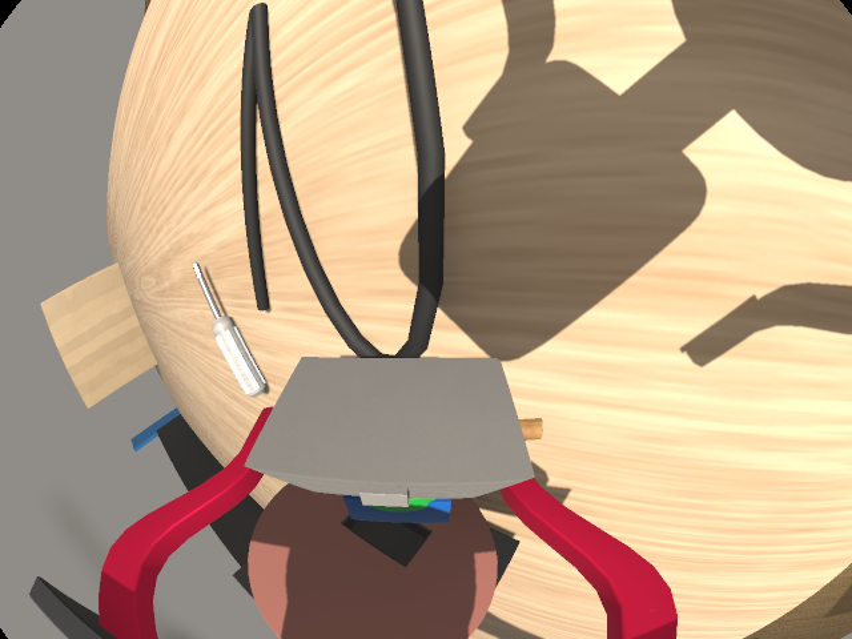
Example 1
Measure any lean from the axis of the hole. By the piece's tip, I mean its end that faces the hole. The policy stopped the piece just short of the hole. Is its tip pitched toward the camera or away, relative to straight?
Its tip is pitched toward the camera.
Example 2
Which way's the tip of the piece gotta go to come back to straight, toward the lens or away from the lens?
Away
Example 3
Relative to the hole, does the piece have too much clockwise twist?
No.
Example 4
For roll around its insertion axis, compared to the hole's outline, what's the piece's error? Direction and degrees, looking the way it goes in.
Counterclockwise 32°
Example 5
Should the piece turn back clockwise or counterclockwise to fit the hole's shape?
clockwise
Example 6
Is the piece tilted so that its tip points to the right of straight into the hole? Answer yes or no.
yes
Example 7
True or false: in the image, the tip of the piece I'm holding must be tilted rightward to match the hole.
False
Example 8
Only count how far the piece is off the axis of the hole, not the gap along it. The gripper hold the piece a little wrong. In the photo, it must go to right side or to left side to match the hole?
Left side
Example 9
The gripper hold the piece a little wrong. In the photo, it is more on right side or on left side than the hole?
Right side
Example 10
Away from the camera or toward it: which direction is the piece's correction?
Away from the camera.
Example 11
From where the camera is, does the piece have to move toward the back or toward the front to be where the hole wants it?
back
